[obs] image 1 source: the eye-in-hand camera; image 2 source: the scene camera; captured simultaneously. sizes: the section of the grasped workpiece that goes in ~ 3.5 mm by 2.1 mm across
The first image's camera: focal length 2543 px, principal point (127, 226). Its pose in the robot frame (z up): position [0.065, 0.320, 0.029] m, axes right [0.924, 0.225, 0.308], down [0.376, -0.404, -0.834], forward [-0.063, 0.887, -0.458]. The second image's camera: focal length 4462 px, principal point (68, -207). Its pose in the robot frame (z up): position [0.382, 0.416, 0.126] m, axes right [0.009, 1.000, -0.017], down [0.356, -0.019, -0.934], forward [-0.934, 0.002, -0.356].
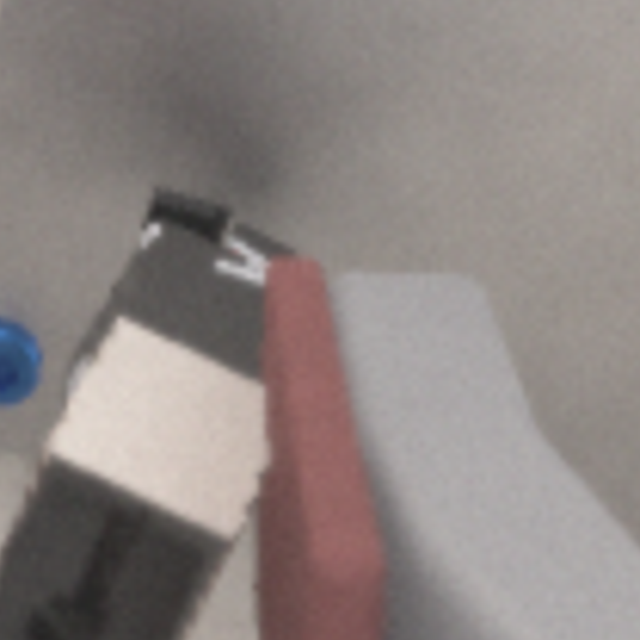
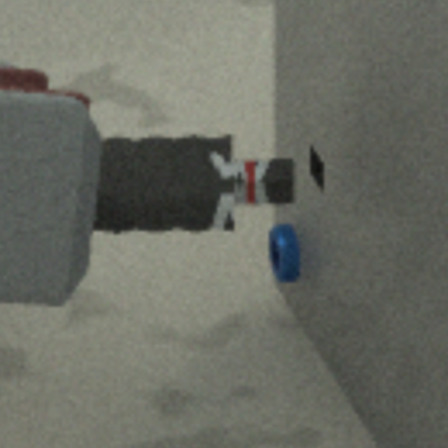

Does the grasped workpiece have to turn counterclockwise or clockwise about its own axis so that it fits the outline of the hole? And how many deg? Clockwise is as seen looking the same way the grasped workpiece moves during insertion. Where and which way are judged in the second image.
Counterclockwise, 3°
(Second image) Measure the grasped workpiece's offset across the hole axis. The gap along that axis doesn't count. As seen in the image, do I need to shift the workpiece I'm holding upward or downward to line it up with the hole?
upward
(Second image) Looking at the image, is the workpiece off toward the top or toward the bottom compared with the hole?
It's off toward the bottom of the image.
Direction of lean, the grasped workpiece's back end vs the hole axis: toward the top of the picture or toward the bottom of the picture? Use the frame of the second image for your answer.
Up
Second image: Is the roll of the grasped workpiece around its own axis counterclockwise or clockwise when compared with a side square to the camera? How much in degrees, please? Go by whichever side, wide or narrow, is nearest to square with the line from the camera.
Unclear from this view: probably between 58° clockwise and 22° clockwise. I'd look again from closer, or from another side.
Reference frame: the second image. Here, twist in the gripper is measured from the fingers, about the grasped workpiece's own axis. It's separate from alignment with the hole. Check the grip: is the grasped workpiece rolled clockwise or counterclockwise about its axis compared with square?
Clockwise
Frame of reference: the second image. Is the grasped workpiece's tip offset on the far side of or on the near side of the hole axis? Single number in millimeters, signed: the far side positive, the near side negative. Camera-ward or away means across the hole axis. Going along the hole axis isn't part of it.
-4
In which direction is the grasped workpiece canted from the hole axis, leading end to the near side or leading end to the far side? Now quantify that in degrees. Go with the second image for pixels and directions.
Near side, 13°
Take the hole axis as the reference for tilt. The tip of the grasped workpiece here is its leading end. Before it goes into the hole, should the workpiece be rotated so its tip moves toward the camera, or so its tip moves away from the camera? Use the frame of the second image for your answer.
It should be rotated so its tip moves away from the camera.
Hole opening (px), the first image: (186, 220)
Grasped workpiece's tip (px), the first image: (261, 253)
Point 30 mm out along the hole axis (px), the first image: (195, 575)
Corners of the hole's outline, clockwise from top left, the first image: (157, 188), (232, 210), (215, 252), (141, 231)
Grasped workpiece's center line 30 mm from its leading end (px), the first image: (106, 567)
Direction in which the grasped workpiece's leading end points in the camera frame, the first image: [0.25, -0.40, 0.88]
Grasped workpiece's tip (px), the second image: (294, 181)
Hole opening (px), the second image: (316, 168)
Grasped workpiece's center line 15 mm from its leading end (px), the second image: (104, 184)
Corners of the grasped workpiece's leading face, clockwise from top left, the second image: (293, 158), (294, 180), (295, 204), (293, 182)
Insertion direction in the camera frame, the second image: [0.97, -0.10, 0.22]
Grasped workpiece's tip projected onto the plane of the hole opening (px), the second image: (329, 177)
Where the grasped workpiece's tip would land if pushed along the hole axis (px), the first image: (258, 224)
